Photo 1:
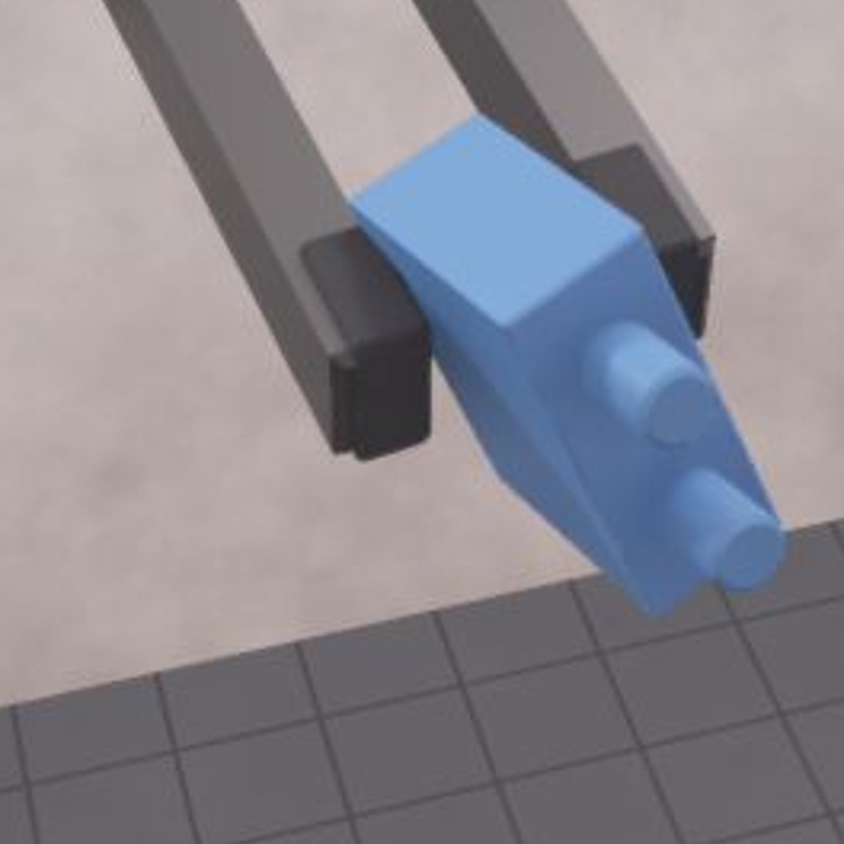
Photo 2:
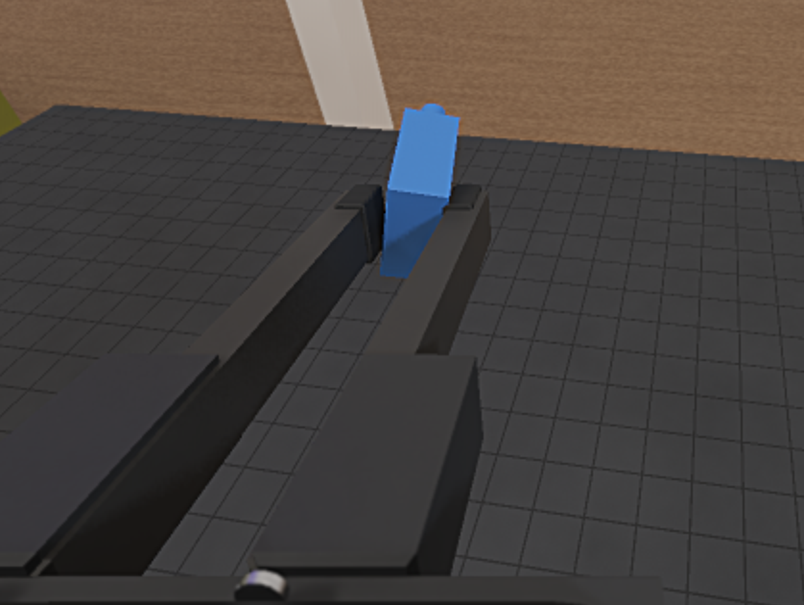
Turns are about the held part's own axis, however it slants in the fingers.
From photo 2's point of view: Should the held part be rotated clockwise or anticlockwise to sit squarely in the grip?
Anticlockwise
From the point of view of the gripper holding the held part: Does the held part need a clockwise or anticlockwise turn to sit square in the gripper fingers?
Anticlockwise
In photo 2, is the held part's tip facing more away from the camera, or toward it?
Away
